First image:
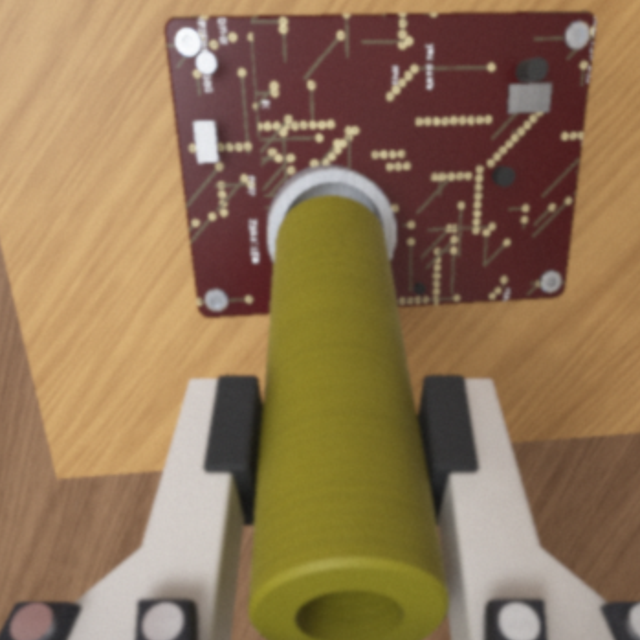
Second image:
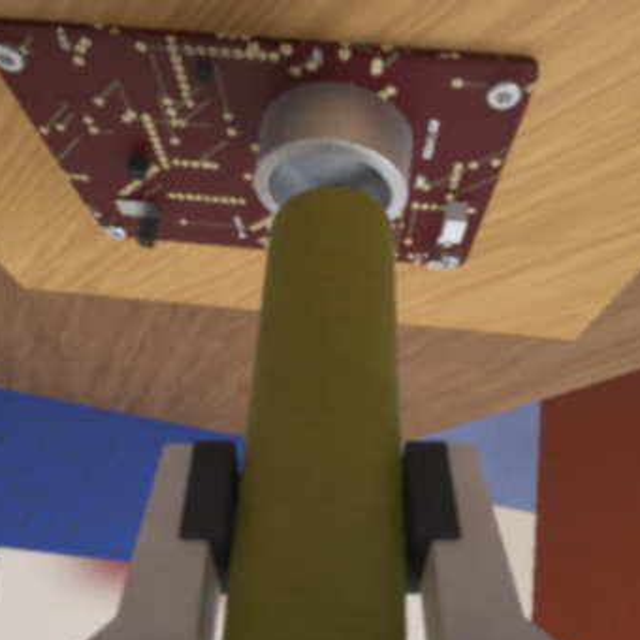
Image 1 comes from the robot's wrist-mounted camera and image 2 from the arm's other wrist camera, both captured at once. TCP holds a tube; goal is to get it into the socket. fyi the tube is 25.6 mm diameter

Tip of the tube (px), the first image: (330, 246)
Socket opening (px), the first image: (332, 237)
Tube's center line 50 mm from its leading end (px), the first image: (338, 396)
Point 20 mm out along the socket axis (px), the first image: (341, 253)
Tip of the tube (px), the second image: (331, 240)
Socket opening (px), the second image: (329, 193)
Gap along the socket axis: 10.7 mm
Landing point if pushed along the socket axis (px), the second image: (337, 193)
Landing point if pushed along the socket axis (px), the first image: (326, 238)
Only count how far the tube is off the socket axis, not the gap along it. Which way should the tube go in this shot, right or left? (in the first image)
It should go right.
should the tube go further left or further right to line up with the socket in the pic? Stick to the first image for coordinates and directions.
further right
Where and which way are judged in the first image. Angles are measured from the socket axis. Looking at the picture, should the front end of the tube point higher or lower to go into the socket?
lower
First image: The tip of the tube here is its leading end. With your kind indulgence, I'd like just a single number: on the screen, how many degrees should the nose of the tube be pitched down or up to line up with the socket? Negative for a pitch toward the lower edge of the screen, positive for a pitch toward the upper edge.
-20°
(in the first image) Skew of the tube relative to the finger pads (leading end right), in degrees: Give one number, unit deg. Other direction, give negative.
-2
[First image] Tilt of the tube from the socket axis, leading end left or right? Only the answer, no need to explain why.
Right
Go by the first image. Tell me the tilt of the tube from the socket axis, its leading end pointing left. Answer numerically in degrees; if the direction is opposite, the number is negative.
-4
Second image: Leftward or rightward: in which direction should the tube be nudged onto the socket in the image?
Leftward
